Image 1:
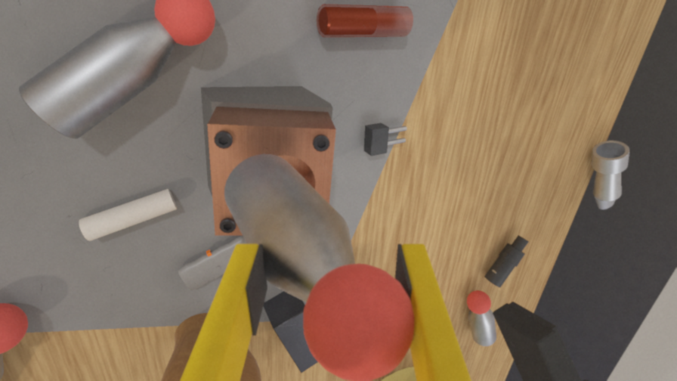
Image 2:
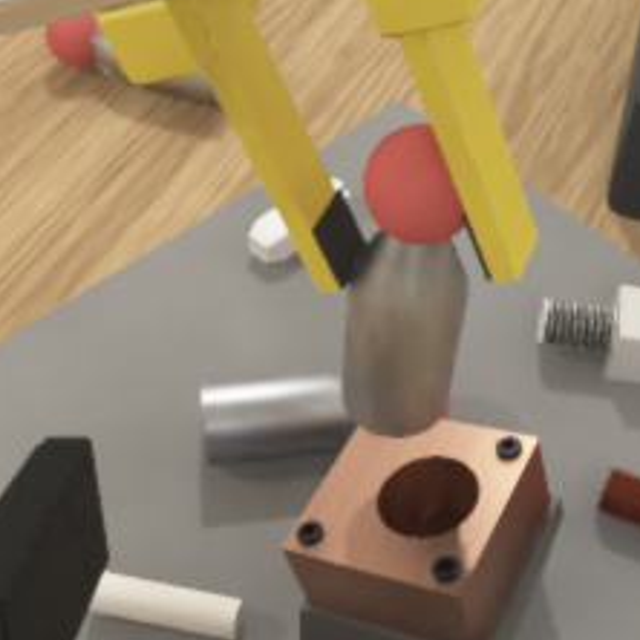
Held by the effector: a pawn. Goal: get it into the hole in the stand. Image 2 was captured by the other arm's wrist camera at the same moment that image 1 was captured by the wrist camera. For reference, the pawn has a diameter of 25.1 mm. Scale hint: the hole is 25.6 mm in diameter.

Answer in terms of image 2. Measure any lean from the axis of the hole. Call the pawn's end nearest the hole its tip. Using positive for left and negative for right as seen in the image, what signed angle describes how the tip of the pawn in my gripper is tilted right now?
16°
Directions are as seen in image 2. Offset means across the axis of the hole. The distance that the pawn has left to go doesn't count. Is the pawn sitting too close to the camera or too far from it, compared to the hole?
Too far
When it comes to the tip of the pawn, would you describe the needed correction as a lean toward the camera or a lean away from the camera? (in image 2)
Toward
